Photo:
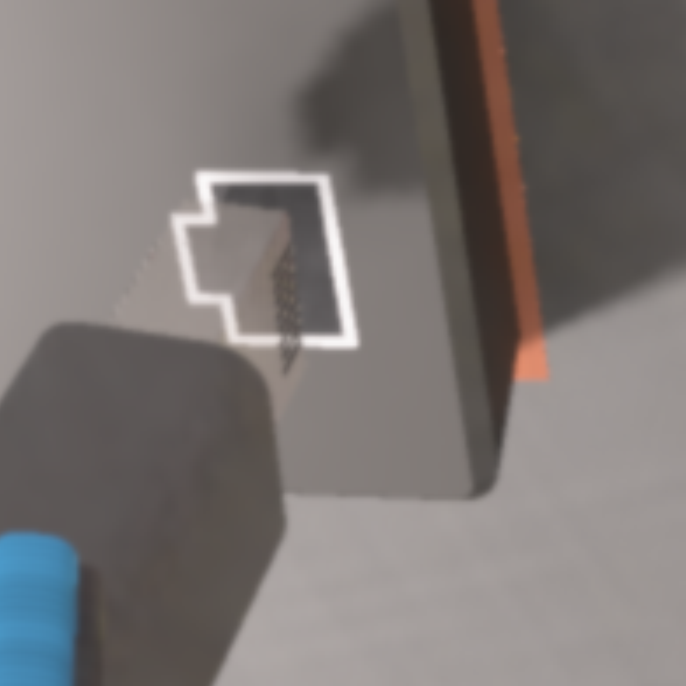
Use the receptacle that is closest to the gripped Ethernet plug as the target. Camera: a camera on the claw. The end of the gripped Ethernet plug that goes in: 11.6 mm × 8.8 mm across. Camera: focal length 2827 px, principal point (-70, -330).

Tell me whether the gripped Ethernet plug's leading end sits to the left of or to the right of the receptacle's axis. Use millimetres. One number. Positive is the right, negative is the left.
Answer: -1.4
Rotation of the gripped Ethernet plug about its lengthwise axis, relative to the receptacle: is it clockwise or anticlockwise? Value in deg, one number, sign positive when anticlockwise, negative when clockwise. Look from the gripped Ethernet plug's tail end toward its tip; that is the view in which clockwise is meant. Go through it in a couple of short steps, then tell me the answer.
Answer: Across its tip, its midline runs from (181, 271) to (314, 290)
Matched to the receptacle, that would run from (182, 273) to (314, 287)
So it's rolled about 2° clockwise
So: -2
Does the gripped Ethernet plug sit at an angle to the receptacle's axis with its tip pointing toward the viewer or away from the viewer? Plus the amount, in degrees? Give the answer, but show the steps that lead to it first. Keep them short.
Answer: If it were straight, the gripped Ethernet plug would be seen about 40° from end-on
It's seen about 42° from end-on
Its tail end leans 42 - 40 = 2° away from the viewer, so its tip points toward the viewer
So: Toward, 2 degrees
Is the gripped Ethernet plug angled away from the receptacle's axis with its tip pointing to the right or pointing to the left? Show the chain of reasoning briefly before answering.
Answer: Tip at (247, 280)
20 mm back along its center line: (133, 488)
If it were straight, that would be at (181, 499)
The difference has a component of 49.5 px to the left
At about 17.89 px/mm, that's 49.5 / 17.89 = 2.8 mm
Its tail end leans asin(2.8 / 20) = 8° that way, so its tip points to the right
So: Right
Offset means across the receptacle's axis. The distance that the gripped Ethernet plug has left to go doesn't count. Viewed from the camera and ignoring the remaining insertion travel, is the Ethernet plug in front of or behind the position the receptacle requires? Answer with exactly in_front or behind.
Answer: in_front
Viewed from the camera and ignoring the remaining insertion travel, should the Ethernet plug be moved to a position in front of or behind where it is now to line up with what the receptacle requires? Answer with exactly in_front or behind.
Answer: behind
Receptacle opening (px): (277, 260)
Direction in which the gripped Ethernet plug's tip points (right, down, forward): [0.42, -0.41, 0.81]
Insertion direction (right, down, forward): [0.28, -0.43, 0.86]
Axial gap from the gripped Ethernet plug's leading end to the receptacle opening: 7.0 mm
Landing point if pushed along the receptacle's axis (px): (267, 213)
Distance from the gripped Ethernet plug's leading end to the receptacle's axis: 3.7 mm
